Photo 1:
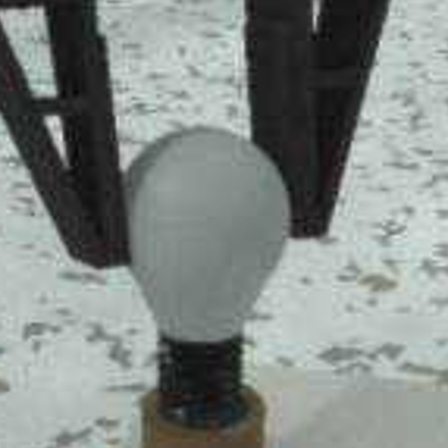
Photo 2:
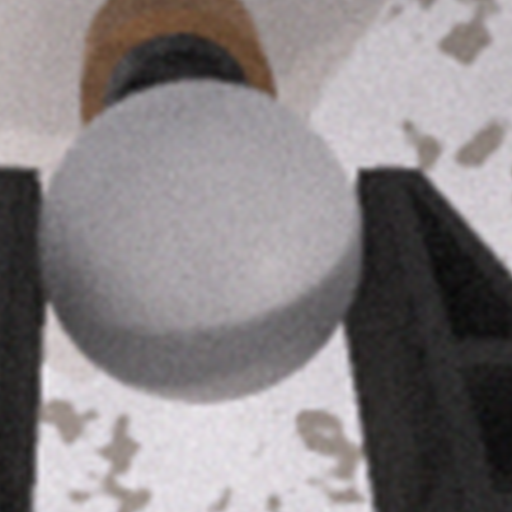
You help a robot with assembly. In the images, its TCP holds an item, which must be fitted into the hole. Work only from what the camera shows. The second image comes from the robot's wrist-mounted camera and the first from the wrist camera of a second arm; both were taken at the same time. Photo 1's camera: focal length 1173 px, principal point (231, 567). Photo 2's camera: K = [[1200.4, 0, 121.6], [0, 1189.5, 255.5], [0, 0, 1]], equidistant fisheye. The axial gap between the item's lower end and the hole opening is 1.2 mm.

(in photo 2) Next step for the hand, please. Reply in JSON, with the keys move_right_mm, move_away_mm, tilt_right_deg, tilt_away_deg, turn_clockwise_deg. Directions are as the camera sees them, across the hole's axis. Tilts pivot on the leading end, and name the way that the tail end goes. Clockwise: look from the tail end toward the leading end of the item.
{"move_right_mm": -0.4, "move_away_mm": -0.4, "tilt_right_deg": 0, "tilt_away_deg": 0, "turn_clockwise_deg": 0}
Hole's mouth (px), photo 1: (203, 406)
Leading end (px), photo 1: (199, 399)
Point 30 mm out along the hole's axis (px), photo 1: (204, 229)
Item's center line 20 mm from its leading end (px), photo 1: (200, 285)
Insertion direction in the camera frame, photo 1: [-0.02, 0.79, 0.62]
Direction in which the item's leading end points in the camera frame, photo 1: [-0.02, 0.79, 0.62]
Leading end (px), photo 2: (182, 108)
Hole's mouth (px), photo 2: (178, 102)
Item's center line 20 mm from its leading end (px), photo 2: (193, 190)
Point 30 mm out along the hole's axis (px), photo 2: (193, 232)
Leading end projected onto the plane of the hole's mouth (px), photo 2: (182, 104)
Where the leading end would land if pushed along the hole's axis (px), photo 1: (199, 405)
